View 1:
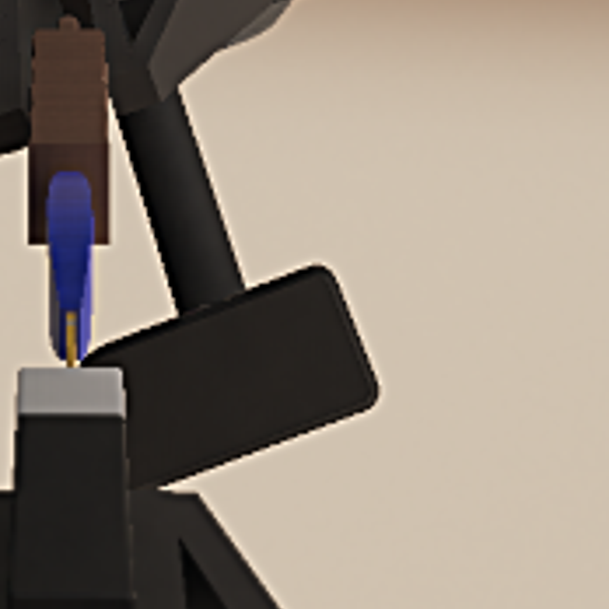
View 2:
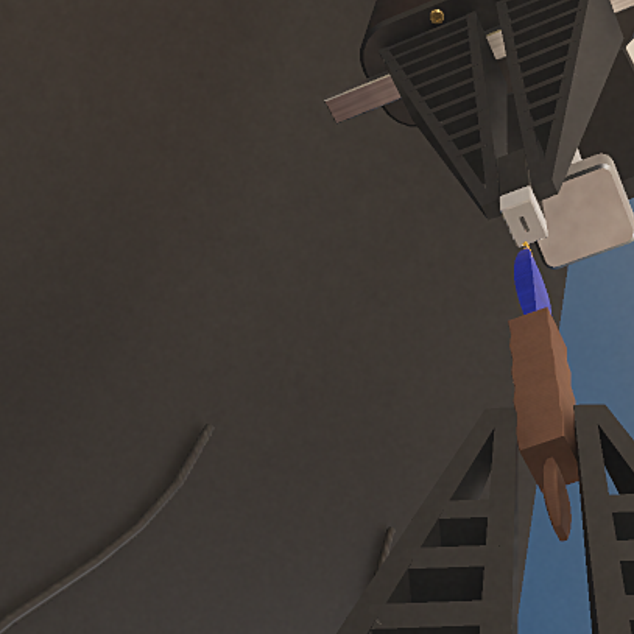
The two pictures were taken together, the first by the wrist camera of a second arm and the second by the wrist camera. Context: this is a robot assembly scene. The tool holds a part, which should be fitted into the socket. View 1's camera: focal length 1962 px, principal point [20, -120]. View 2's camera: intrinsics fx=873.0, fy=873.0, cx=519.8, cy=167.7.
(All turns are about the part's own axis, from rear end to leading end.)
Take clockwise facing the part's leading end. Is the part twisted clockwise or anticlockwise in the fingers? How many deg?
Clockwise, 19 degrees
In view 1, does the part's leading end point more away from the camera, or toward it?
Toward
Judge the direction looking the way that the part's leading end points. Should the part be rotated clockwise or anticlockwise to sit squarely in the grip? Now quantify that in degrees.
Clockwise, 19 degrees
